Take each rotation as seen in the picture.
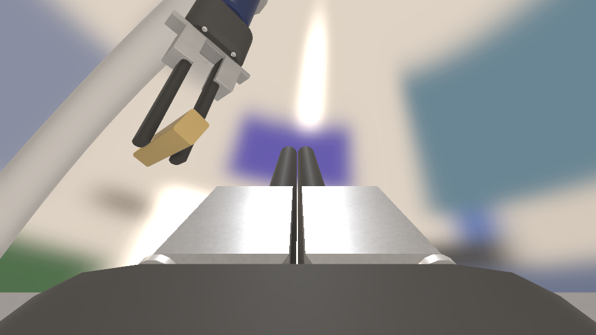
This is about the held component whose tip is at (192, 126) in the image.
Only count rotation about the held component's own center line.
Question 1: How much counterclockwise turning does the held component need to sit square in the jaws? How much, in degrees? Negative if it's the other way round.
15

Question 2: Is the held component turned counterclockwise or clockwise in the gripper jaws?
Clockwise
